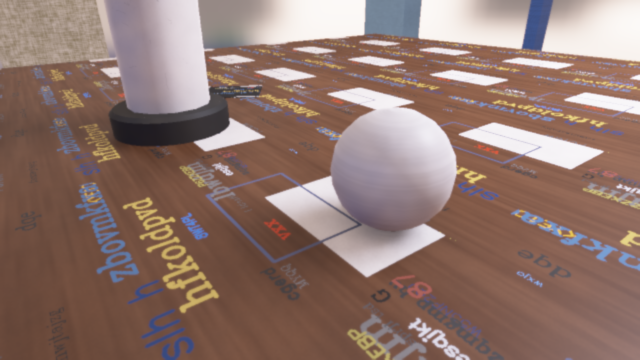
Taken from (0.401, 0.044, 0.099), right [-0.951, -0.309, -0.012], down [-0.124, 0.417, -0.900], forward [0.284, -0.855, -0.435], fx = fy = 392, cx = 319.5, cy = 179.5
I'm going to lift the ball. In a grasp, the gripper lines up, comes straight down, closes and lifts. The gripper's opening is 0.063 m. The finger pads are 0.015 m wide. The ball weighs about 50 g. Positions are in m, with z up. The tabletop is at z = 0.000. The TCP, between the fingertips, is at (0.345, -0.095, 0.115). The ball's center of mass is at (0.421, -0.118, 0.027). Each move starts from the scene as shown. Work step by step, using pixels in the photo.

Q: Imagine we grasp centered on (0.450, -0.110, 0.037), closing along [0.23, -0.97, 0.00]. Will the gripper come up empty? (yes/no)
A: Open fingertips: (317, 179) and (328, 126)
Their height above the table: 0.037 m
Way in: clear.
The fingers overlap it by 0.005 m from their tips.
They only catch its edge, so the first finger pushes it aside.
Answer: yes

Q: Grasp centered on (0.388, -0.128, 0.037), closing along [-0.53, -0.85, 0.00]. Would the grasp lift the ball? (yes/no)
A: Open fingertips: (428, 168) and (508, 132)
Their height above the table: 0.037 m
Way in: a finger hits the ball at (416, 135).
Answer: no
